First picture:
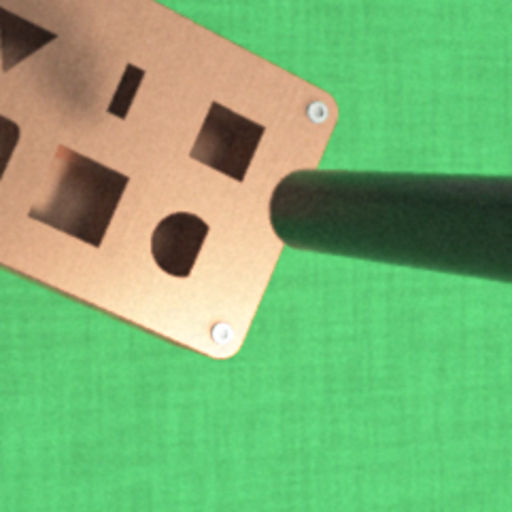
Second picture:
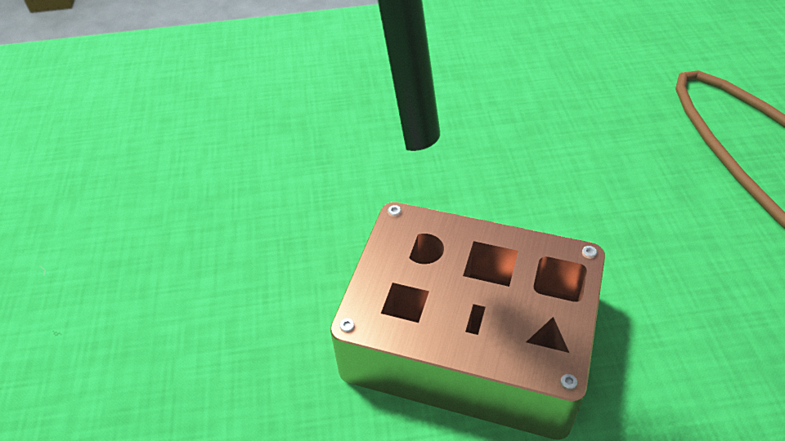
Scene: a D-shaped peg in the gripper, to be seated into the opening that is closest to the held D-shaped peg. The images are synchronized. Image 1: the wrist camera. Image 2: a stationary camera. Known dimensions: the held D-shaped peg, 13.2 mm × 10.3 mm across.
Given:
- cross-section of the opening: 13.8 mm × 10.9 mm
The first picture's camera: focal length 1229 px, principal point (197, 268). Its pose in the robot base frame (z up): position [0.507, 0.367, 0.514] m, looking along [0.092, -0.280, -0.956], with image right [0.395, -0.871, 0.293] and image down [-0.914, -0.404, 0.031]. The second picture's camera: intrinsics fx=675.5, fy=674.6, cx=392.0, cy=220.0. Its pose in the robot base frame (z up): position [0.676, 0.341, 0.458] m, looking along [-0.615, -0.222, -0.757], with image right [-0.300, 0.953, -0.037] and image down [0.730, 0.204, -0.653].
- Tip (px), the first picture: (305, 209)
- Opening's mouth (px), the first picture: (182, 244)
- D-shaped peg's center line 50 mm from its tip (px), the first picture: (500, 228)
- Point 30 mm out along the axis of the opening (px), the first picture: (228, 246)
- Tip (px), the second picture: (416, 135)
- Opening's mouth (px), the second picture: (424, 248)
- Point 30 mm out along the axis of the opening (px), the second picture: (424, 189)
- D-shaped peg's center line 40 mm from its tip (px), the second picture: (394, 4)
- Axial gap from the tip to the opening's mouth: 59.3 mm
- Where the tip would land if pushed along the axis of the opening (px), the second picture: (418, 263)
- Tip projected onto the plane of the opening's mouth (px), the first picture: (196, 214)
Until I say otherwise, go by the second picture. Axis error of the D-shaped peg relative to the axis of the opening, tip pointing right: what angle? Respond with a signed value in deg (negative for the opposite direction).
7
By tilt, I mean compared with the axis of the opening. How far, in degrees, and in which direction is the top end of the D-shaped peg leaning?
7° to the left
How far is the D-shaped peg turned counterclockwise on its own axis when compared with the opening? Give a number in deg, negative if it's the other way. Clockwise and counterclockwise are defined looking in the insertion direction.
24
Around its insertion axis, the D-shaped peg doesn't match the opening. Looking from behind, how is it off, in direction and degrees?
Counter-clockwise by 24°
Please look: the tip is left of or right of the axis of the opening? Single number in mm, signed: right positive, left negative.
-2.1
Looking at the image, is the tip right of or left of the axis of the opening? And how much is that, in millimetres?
Left, 2.1 mm
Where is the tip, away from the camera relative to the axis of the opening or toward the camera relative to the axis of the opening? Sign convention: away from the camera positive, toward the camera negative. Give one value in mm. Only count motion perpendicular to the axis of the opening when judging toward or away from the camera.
-6.7
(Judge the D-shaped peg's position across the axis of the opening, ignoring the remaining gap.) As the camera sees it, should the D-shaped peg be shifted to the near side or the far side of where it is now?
the far side
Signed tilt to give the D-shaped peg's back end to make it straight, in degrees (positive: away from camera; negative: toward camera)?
-3°
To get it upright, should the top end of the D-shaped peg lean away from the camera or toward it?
toward
